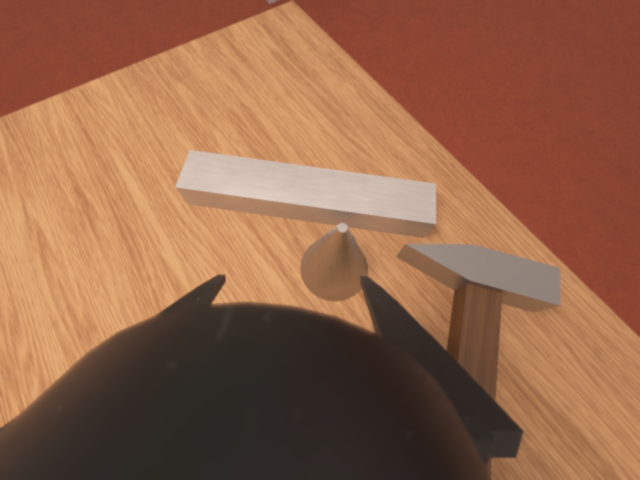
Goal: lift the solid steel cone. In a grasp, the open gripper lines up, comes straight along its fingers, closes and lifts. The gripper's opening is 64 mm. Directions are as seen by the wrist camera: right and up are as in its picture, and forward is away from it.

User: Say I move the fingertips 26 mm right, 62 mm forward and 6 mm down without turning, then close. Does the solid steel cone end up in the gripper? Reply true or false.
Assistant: false

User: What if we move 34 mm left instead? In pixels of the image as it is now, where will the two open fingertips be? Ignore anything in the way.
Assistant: [153, 277] and [288, 278]

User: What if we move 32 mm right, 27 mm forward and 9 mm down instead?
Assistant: [297, 287] and [410, 288]
